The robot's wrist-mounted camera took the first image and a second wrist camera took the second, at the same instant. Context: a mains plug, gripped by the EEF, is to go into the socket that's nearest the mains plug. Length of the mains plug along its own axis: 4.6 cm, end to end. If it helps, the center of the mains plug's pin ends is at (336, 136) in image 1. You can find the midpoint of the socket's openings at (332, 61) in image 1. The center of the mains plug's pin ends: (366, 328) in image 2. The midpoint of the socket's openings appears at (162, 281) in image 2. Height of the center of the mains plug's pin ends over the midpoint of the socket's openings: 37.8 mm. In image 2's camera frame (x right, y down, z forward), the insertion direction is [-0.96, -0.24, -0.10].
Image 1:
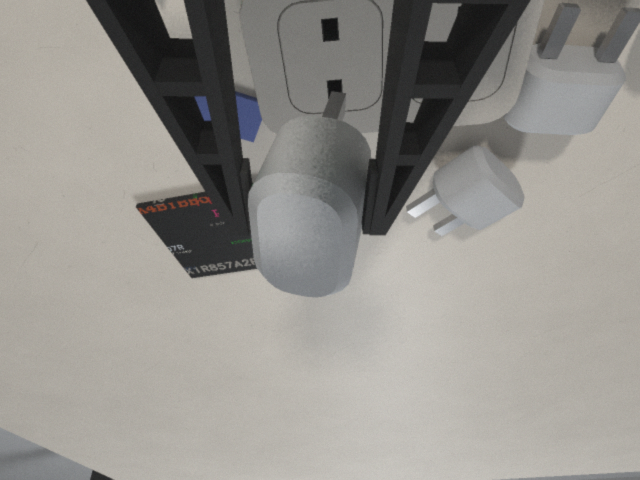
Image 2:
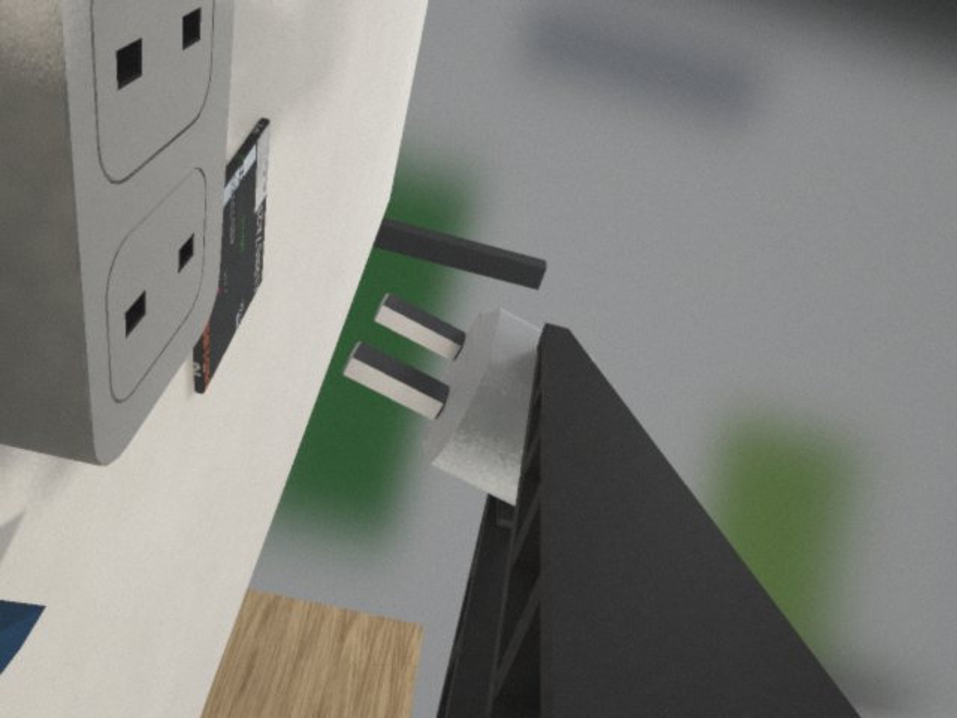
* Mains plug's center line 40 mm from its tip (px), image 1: (305, 231)
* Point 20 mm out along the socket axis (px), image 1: (334, 96)
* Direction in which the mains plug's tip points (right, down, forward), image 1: [0.20, -0.69, 0.69]
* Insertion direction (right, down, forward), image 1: [-0.01, -0.77, 0.63]
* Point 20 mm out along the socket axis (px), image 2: (271, 308)
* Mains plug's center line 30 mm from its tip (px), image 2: (504, 400)
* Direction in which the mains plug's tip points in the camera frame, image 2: [-0.88, -0.46, -0.13]
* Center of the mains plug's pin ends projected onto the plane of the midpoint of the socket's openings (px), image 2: (164, 278)
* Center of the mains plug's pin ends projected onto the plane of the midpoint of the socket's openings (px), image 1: (332, 63)
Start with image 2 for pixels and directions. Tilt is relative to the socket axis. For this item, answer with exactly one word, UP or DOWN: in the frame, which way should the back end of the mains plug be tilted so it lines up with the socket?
UP
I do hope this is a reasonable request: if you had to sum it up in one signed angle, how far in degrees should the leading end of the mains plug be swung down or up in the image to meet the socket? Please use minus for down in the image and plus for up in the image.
-14°
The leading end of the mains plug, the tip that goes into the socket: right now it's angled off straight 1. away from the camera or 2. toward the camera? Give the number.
2
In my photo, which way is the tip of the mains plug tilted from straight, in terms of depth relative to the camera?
Toward the camera
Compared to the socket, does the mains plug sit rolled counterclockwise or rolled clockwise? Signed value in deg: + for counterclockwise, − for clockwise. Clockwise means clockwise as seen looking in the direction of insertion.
-6
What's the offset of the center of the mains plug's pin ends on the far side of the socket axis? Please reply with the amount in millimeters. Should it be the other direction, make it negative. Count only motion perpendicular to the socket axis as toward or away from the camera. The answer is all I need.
1
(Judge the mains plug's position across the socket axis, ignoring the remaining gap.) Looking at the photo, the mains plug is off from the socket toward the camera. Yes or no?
No
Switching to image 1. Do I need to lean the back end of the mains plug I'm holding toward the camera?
No.
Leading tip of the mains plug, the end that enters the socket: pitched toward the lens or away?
Away
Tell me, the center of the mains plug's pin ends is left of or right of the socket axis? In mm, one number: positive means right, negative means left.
0
